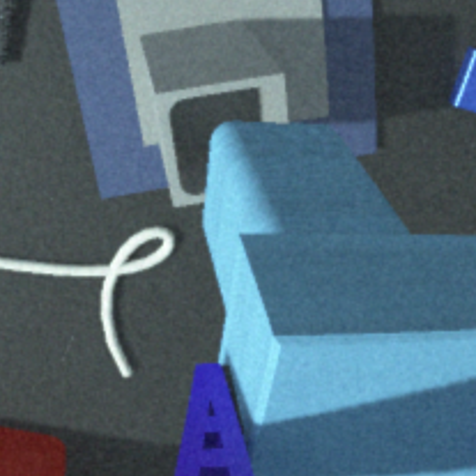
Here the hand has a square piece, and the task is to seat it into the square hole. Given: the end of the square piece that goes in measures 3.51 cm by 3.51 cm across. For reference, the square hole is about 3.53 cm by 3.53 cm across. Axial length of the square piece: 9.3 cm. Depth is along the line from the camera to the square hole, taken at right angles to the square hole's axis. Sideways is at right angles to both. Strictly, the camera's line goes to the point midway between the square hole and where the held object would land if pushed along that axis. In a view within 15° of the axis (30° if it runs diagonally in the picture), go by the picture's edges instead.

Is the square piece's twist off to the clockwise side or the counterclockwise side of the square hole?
clockwise
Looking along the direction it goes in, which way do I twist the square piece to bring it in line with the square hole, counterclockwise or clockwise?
Twist it 11.7° counterclockwise.
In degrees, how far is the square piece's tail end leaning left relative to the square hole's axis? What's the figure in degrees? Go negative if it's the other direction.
0.0
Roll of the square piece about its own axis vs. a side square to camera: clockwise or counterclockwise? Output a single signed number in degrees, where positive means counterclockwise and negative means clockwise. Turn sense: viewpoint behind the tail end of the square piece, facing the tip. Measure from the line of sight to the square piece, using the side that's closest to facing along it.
-30.8
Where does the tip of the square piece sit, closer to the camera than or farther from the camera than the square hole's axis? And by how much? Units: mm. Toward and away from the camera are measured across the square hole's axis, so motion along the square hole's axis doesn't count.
closer, 5 mm
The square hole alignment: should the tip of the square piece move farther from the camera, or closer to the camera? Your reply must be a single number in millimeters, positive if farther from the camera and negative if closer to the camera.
5
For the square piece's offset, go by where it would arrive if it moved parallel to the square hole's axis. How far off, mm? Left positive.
-7 mm
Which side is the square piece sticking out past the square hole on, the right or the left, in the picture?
right
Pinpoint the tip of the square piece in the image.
x=270, y=182
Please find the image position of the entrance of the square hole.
x=227, y=142
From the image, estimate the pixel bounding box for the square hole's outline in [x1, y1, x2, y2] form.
[166, 84, 283, 198]
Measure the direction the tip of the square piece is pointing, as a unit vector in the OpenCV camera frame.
[0.00, -0.56, 0.83]
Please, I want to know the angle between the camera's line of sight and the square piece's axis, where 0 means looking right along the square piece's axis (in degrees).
31.3°
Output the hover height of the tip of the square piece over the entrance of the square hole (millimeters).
43 mm
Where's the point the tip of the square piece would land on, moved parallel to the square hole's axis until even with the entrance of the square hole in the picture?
x=239, y=120
